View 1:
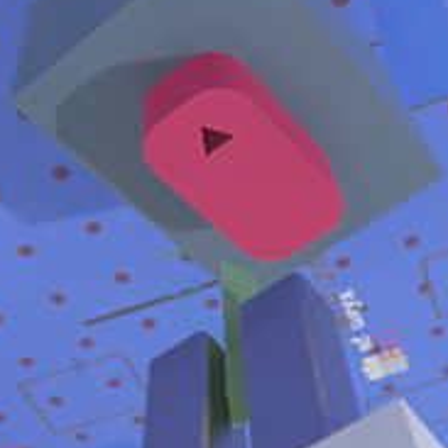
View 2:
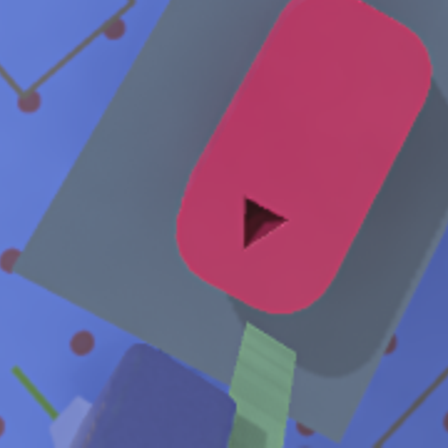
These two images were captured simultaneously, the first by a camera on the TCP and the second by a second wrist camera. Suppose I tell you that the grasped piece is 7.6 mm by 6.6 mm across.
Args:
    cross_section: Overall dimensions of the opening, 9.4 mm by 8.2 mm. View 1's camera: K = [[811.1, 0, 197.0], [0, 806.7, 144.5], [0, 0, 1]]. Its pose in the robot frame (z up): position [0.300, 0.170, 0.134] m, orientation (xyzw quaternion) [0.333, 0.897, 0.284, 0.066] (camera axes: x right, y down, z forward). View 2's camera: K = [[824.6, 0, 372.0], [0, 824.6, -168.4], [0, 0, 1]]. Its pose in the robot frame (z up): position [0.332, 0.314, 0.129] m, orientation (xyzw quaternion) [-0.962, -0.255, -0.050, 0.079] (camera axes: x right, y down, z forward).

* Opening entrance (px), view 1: [214, 140]
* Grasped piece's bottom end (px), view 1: [233, 274]
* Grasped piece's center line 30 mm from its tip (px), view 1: [240, 371]
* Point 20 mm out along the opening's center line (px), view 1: [221, 187]
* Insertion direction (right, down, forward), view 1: [-0.07, -0.55, 0.83]
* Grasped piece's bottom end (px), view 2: [262, 351]
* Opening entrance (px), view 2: [259, 222]
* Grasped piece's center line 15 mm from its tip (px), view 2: [245, 436]
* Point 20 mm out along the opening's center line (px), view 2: [259, 263]
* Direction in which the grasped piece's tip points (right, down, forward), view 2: [0.00, 0.00, 1.00]
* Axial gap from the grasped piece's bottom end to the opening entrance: 49.3 mm
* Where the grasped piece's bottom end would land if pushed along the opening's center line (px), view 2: [261, 223]
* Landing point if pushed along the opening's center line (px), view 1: [212, 141]
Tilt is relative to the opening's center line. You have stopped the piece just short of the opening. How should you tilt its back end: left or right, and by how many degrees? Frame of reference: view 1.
Right, 2.5°
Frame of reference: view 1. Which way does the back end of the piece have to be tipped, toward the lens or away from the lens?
Away from the lens
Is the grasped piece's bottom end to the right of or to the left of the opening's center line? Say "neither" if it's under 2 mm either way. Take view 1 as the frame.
neither
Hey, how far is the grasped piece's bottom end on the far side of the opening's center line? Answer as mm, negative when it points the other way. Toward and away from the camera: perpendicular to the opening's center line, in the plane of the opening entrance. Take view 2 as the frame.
0.2
